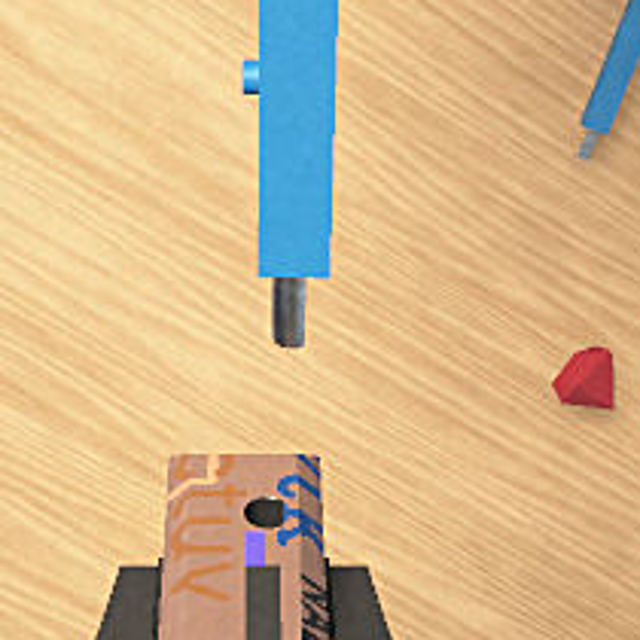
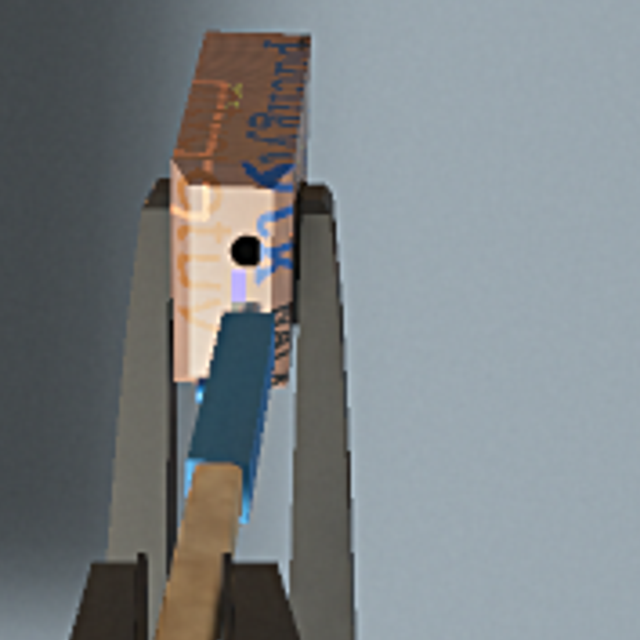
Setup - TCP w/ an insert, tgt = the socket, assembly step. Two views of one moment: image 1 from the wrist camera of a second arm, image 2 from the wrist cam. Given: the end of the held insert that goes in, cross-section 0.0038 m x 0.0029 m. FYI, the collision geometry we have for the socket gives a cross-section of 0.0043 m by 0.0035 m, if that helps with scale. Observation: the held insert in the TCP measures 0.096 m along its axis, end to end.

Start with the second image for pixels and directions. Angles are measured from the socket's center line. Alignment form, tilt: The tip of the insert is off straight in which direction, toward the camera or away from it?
The tip is off straight by 8° away from the camera.
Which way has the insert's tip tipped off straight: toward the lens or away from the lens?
Away from the lens, by 8°.
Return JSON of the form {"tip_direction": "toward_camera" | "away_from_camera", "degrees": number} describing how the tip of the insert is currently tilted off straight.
{"tip_direction": "away_from_camera", "degrees": 8}
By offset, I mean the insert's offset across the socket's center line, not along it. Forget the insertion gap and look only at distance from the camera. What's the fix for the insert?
Move it away from the camera.
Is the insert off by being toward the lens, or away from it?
Toward the lens, 1.4 mm.
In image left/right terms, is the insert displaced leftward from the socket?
No
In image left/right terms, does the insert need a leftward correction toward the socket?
Yes
